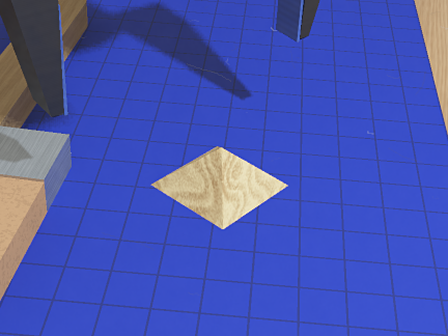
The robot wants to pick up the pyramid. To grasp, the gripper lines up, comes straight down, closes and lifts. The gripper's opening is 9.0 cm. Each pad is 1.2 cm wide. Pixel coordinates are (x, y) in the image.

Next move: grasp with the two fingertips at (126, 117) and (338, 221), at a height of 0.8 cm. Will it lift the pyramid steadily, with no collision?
No
